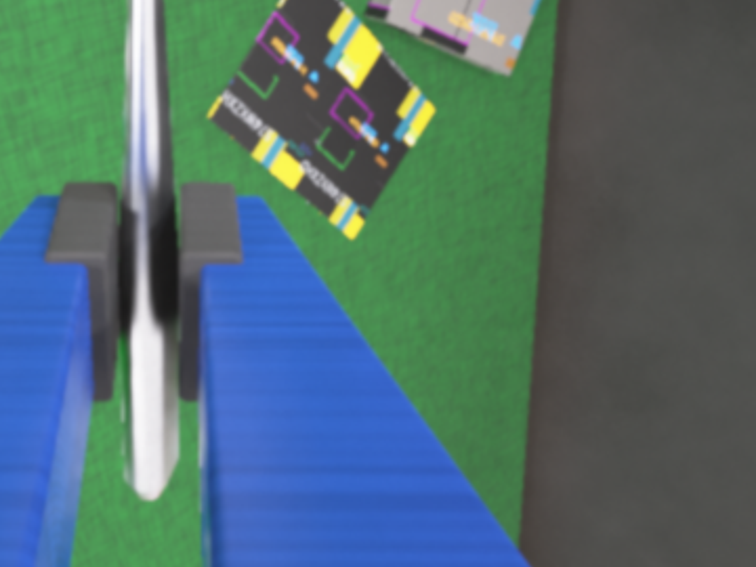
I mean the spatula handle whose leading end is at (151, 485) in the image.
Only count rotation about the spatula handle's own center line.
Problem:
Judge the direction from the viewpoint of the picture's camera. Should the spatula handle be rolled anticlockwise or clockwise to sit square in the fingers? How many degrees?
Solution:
24 deg anticlockwise
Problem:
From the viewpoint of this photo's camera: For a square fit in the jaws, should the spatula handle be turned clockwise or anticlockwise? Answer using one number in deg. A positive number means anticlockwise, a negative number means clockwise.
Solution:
24
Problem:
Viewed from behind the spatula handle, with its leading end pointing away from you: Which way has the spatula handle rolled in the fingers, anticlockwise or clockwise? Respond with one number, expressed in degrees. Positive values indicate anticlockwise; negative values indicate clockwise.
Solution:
-24
